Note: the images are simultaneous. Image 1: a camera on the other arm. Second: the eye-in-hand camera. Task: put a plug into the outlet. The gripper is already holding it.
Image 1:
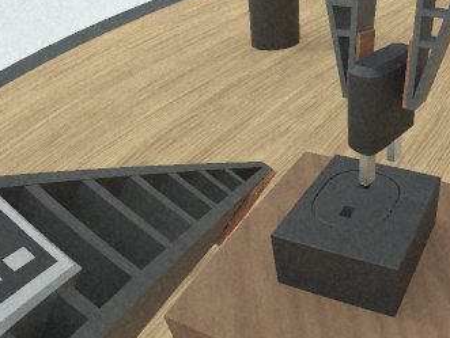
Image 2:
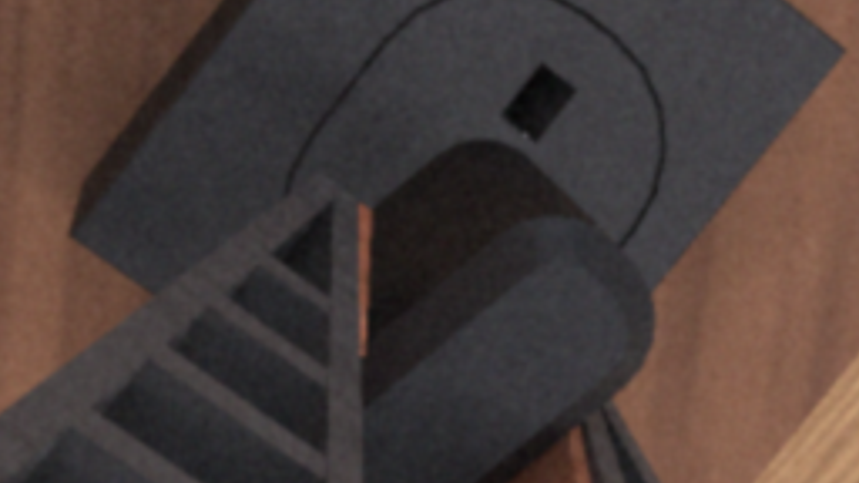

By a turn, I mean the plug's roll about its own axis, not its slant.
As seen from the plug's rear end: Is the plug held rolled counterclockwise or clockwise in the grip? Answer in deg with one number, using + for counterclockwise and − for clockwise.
-13
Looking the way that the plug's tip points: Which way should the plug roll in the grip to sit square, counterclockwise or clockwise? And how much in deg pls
counterclockwise, 13 degrees
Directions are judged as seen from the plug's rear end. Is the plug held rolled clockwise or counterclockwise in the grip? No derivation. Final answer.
clockwise
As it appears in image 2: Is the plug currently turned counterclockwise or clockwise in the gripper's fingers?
clockwise
